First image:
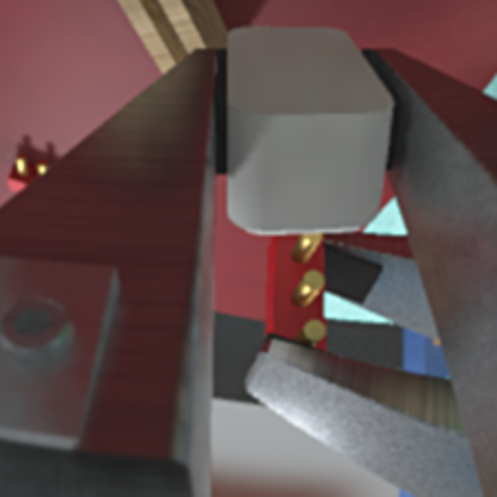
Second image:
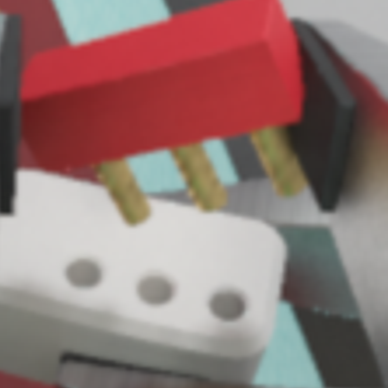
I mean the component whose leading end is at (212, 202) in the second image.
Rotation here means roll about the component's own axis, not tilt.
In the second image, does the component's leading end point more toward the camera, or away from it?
Away

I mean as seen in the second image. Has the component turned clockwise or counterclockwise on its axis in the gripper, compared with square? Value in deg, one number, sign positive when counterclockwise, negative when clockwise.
-19.0
